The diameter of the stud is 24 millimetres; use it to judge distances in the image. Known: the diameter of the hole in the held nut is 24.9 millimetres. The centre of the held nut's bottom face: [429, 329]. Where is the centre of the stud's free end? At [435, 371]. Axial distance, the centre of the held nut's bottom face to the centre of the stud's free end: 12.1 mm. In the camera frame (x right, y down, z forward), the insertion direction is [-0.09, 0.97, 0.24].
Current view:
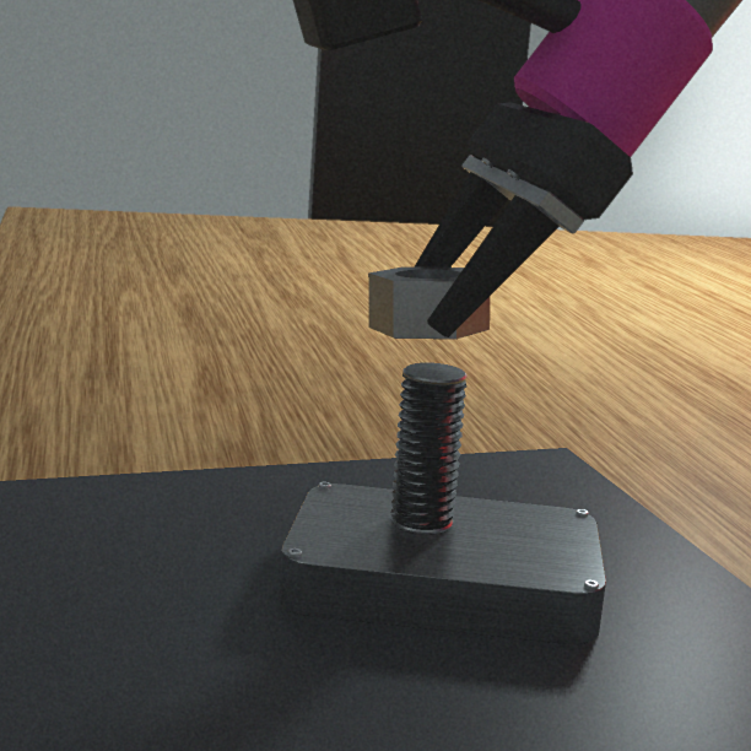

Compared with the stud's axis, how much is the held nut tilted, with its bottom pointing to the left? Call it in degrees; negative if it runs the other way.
-4.9
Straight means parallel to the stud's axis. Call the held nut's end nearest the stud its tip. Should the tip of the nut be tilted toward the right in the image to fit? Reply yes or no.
no
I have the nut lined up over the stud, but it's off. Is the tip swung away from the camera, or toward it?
Toward the camera.
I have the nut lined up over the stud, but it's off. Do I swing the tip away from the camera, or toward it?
Away from the camera.
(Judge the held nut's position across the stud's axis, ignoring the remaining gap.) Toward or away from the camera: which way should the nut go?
Toward the camera
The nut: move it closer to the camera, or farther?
Closer
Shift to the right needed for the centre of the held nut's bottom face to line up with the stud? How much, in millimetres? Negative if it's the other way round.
4
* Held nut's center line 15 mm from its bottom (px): [429, 288]
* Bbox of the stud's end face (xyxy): [404, 362, 465, 380]
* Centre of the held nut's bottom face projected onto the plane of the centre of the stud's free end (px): [426, 360]
